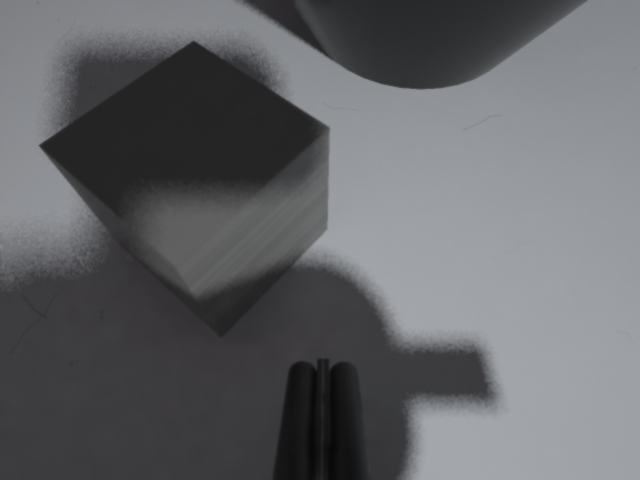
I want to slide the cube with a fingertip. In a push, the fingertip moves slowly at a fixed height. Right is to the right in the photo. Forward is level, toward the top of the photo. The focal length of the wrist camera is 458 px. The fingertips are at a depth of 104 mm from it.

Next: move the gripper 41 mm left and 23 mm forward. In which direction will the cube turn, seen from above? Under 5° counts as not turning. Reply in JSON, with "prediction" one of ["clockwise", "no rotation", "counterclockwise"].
{"prediction": "clockwise"}

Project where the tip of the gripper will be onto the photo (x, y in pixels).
(162, 283)

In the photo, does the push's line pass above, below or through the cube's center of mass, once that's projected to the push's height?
Below it

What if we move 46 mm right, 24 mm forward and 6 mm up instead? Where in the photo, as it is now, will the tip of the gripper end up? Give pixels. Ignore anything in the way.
(514, 270)

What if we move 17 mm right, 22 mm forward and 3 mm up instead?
(393, 285)

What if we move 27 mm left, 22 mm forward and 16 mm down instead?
(228, 311)
